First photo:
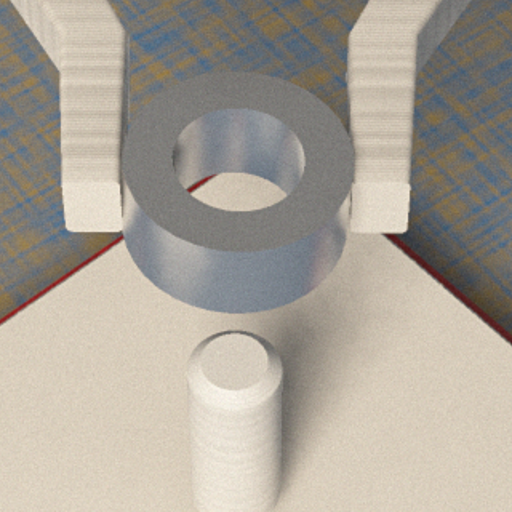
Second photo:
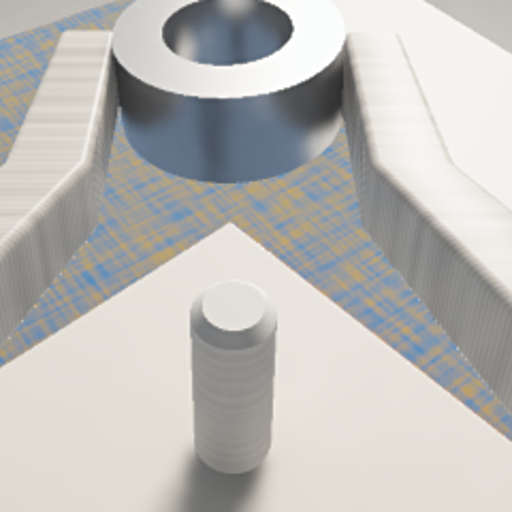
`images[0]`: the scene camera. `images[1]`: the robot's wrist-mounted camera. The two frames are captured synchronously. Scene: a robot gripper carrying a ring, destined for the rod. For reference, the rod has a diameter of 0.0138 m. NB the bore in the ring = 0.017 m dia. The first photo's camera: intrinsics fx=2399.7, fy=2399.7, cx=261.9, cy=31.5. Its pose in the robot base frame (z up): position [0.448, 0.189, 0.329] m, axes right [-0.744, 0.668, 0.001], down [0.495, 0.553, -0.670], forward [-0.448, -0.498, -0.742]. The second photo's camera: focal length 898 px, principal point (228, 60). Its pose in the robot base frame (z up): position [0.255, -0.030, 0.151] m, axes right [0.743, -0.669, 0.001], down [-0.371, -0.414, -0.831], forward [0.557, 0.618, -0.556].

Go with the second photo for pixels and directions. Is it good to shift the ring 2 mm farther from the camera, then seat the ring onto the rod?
No. That move goes the wrong way. Tilt the ring's tail end 3° right, pivoting on its lower end. Shift the ring 2 mm closer to the camera. Then slide it straight on.
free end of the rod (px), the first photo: (234, 361)
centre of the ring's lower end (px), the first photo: (234, 222)
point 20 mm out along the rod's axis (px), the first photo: (233, 279)
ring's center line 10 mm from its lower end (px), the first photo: (237, 174)
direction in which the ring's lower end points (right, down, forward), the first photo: [-0.05, 0.67, 0.74]
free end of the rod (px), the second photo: (233, 305)
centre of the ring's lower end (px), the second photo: (232, 111)
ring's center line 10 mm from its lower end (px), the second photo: (228, 50)
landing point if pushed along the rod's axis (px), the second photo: (231, 293)
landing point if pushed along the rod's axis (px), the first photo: (236, 376)
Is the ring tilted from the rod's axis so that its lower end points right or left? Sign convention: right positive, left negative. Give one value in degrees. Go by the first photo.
-3
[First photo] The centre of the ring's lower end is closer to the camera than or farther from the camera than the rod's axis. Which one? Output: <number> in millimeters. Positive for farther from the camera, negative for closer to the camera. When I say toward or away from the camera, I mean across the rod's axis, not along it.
-2
